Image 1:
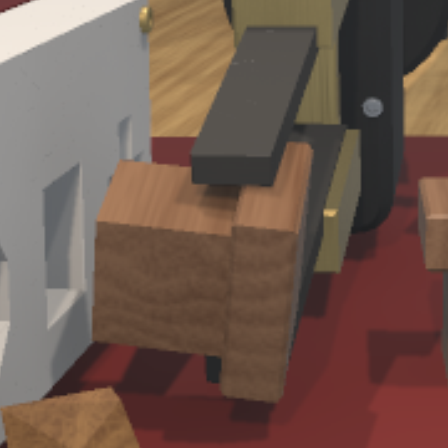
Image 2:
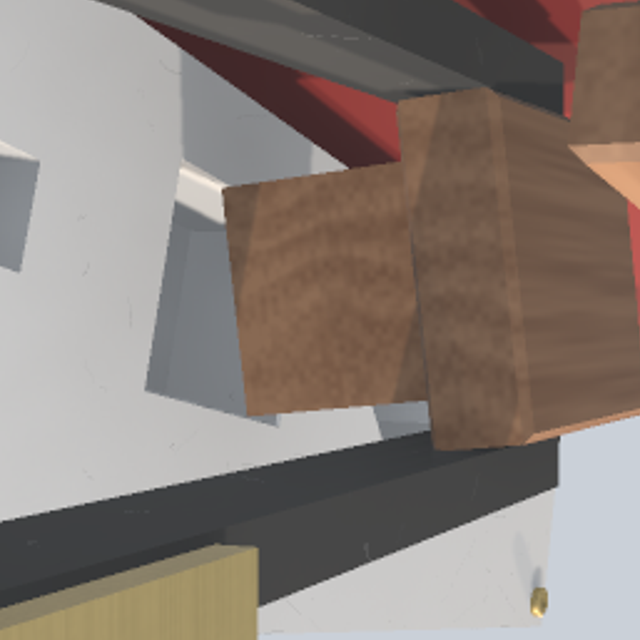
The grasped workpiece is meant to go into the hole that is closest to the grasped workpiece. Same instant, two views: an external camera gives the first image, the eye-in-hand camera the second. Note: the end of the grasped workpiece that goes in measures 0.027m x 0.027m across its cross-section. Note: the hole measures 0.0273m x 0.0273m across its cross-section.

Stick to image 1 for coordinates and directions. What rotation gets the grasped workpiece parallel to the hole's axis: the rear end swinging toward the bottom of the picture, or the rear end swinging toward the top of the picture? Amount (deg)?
4° up

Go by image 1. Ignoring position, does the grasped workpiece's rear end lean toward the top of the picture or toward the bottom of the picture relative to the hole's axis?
down

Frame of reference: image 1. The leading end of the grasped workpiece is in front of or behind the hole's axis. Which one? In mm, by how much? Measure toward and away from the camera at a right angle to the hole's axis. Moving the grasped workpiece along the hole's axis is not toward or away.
1 mm in front

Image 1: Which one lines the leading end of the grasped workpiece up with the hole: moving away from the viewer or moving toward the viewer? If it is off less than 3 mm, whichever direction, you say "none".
none

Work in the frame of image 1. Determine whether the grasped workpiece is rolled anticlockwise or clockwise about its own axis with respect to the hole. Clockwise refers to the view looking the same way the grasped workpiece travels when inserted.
anticlockwise

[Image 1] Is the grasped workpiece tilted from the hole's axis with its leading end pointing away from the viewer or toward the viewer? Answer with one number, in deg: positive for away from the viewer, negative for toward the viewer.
-7

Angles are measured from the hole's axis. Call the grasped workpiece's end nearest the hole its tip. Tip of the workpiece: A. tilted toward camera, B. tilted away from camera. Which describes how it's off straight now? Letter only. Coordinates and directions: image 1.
A

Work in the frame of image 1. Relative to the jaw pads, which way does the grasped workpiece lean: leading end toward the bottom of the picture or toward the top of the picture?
up
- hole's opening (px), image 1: (65, 242)
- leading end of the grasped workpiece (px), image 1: (105, 248)
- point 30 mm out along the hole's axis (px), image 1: (210, 248)
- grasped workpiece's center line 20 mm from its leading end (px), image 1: (204, 260)
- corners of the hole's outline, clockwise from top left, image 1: (43, 191), (81, 163), (85, 290), (48, 326)
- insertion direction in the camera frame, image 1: [-0.96, -0.03, 0.28]
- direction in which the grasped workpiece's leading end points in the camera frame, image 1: [-0.98, -0.11, 0.16]
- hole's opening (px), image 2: (234, 302)
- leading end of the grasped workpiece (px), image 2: (304, 303)
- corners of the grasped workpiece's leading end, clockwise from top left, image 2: (221, 187), (352, 206), (373, 399), (247, 416)
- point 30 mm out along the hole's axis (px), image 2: (452, 308)
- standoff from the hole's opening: 9 mm
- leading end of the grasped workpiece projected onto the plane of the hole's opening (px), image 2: (241, 301)
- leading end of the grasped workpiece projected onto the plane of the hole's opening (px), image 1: (63, 247)
